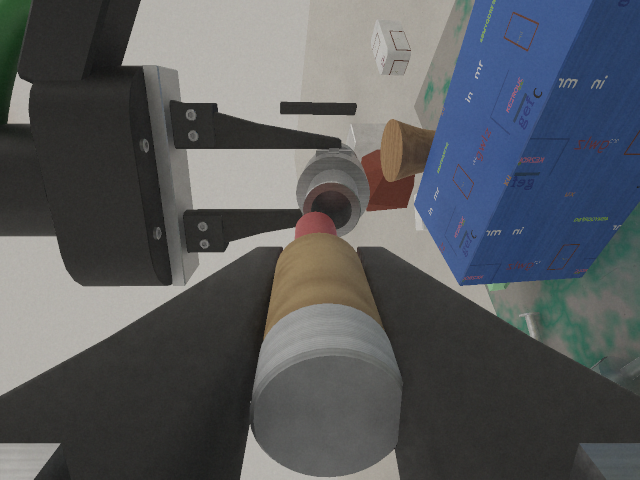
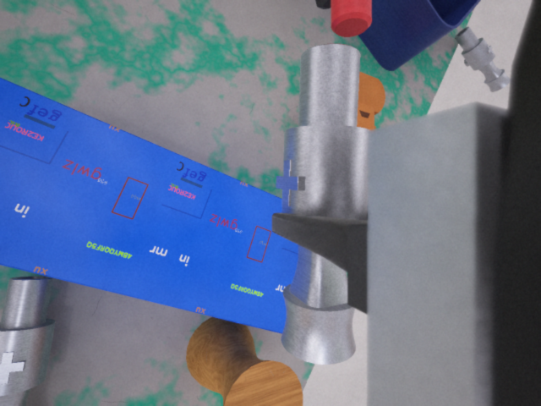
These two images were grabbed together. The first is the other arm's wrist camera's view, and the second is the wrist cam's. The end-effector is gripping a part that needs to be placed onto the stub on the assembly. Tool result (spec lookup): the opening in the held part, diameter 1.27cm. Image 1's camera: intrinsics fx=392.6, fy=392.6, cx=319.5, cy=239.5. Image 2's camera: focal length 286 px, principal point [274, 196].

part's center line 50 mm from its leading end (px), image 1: [333, 180]
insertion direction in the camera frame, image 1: [0.04, 0.33, -0.94]
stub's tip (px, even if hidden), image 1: [315, 230]
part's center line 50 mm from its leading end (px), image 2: [323, 214]
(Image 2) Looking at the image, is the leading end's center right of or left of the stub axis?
left
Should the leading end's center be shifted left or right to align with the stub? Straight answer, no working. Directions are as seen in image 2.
right
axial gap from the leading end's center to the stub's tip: 7.2 mm
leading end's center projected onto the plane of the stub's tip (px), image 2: [329, 33]
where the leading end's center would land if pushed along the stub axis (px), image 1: [332, 217]
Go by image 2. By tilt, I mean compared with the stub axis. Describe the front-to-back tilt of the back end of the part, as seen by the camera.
Leaning away from the camera
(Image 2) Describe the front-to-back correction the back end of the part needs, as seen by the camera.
Leaning toward the camera
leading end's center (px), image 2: [330, 56]
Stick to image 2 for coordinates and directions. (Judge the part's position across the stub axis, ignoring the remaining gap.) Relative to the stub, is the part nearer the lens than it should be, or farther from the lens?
Farther
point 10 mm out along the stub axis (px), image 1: [314, 220]
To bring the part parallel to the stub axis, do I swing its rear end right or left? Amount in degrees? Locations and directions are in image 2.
right, 3°
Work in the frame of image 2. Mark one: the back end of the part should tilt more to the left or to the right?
right
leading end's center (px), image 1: [331, 210]
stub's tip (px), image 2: [351, 28]
